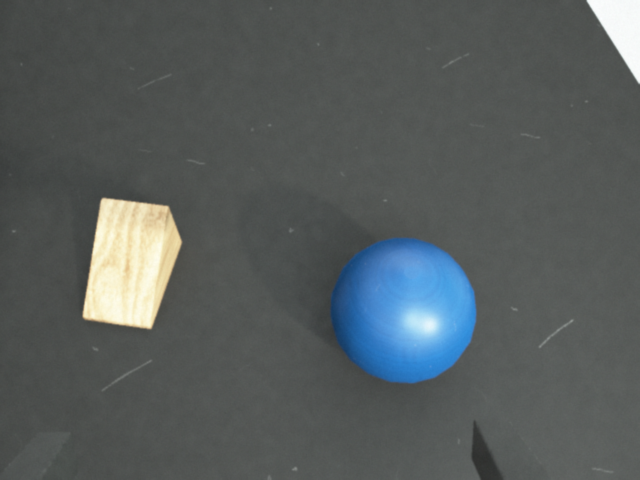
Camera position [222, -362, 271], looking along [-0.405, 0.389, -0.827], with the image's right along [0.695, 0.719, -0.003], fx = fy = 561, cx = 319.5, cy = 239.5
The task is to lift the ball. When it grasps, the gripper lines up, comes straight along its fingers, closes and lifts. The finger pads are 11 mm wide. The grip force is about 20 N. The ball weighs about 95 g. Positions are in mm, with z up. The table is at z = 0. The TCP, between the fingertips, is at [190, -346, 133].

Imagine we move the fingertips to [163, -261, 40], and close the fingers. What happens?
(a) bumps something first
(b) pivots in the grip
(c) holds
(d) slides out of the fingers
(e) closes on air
c
